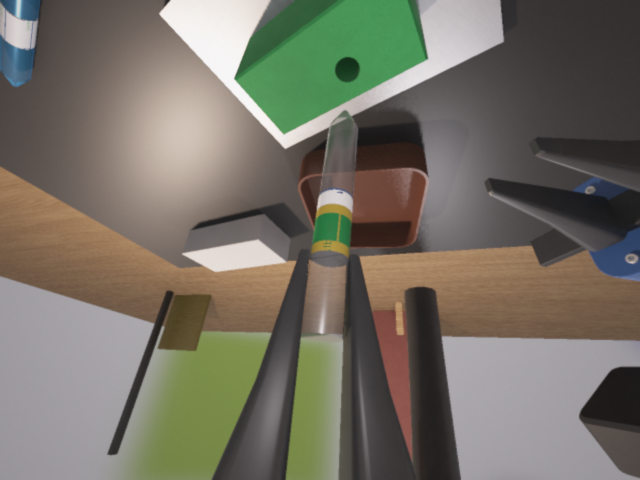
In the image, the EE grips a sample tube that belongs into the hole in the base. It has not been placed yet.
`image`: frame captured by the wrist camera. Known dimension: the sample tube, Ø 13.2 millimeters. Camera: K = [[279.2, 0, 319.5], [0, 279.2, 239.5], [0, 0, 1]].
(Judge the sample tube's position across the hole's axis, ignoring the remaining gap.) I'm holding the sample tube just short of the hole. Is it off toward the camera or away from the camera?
It's off toward the camera.
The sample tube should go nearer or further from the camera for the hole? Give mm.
Further, 1.5 mm.
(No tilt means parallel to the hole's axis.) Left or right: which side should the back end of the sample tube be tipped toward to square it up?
Right
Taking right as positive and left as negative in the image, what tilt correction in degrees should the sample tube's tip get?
-2°
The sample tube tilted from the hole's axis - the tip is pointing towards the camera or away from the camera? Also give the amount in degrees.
0°
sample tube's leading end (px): x=345, y=113
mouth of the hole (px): x=347, y=70
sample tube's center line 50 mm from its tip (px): x=336, y=195
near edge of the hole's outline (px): x=348, y=56
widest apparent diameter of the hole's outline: 26 px
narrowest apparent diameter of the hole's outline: 25 px
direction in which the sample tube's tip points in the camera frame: [0.11, -0.87, 0.49]
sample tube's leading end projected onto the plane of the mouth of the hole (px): x=347, y=67
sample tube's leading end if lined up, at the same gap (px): x=344, y=115
